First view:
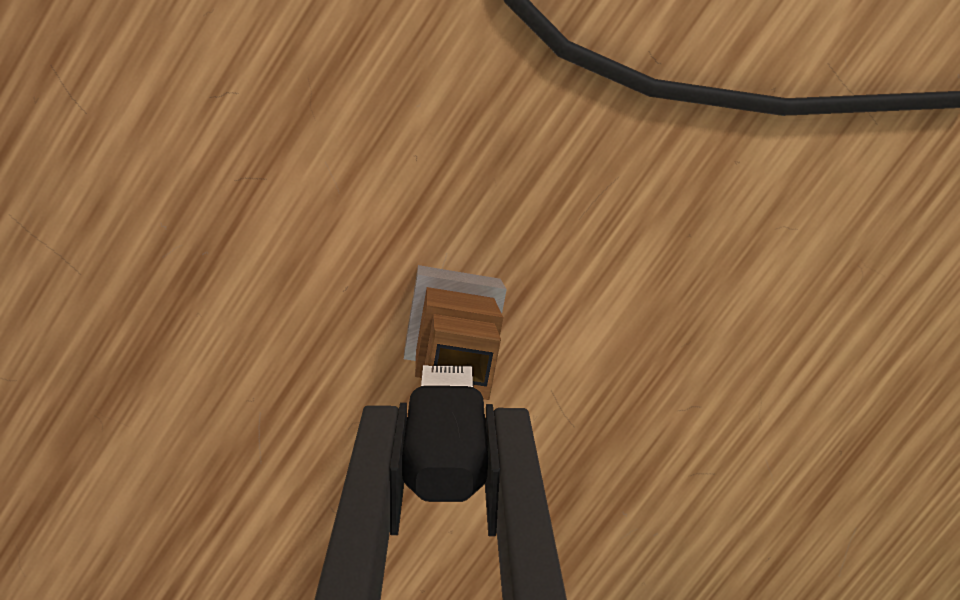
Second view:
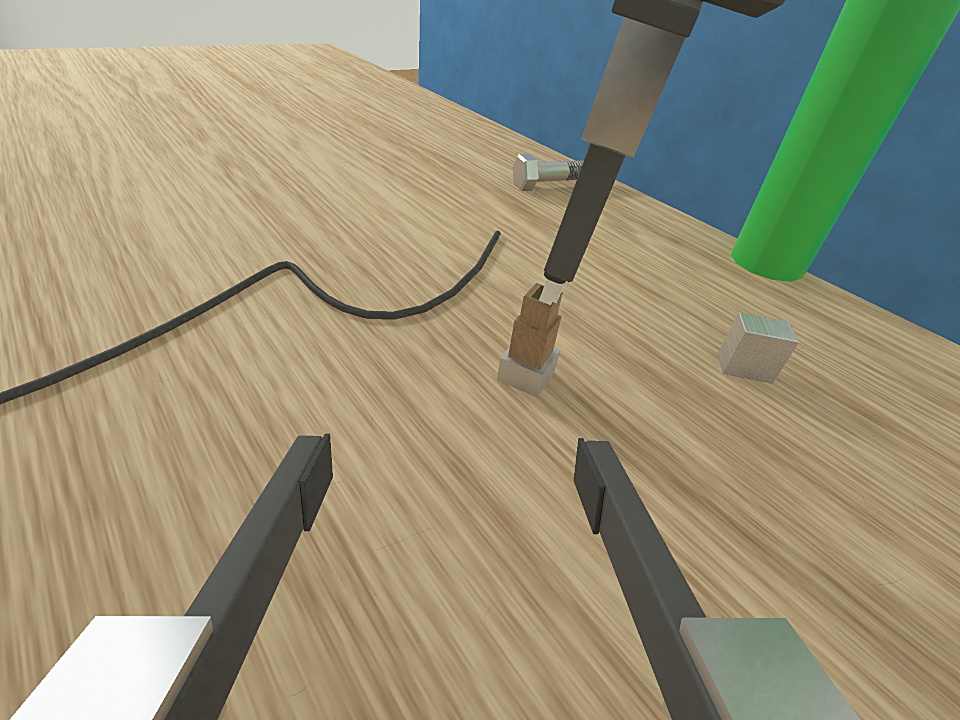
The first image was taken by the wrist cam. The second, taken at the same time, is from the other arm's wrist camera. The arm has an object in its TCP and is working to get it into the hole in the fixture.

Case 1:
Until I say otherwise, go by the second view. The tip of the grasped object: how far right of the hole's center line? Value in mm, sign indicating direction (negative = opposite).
2.4

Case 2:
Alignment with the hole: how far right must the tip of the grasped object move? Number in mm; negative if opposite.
-2.4

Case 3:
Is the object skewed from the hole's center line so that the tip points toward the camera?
no

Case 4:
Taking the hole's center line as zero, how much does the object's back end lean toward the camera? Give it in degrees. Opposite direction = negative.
3

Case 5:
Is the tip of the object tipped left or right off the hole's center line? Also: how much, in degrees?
left, 7°

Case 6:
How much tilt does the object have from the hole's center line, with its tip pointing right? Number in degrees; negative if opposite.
-7

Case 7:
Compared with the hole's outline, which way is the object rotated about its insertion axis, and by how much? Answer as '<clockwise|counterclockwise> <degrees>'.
counterclockwise 9

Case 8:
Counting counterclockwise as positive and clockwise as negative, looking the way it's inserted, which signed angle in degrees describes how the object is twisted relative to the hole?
9°

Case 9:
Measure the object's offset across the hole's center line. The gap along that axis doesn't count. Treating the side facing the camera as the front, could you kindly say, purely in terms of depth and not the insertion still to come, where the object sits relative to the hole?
In front of it

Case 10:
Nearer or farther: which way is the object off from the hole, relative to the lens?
Nearer
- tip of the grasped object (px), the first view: (447, 378)
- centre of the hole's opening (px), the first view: (462, 365)
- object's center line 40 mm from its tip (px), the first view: (444, 472)
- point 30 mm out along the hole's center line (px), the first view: (470, 410)
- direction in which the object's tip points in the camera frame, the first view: [-0.03, -0.34, 0.94]
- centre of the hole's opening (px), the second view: (543, 293)
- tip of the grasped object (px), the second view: (547, 297)
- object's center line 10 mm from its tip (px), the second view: (553, 281)
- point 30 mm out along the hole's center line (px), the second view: (554, 242)
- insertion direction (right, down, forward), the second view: [-0.10, 0.76, 0.65]
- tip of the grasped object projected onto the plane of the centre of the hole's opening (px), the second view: (547, 298)
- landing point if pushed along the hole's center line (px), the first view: (447, 376)

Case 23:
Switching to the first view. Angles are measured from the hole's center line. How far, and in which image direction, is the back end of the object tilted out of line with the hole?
4° to the left

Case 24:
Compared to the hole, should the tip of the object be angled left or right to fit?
Left.
